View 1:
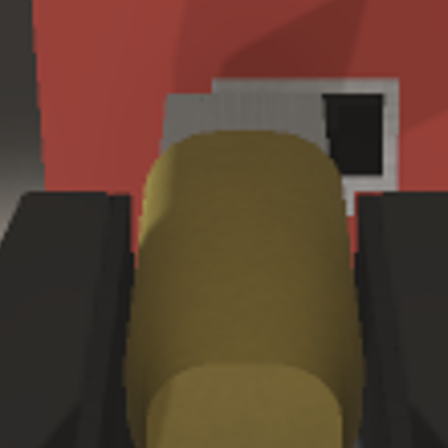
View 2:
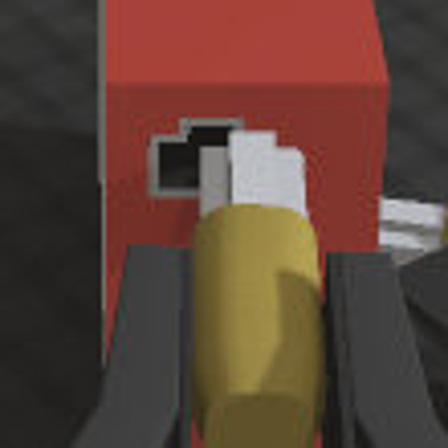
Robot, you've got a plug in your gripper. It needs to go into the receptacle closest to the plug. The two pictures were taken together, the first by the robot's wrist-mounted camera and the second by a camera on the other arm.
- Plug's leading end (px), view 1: (244, 132)
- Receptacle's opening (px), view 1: (305, 135)
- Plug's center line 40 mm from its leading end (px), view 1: (244, 411)
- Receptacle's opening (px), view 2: (210, 165)
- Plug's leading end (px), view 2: (250, 170)
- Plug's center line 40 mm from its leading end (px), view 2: (258, 408)
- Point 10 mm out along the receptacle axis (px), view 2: (213, 219)
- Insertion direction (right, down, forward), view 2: [-0.02, -0.46, 0.89]
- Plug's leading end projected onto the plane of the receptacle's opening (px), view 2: (249, 168)
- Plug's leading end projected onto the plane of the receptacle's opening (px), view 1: (244, 130)
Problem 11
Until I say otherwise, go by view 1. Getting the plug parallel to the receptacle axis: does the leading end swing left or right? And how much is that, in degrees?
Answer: Right, 2°
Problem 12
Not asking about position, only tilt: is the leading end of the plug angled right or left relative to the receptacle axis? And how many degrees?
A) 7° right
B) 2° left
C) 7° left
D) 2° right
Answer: B
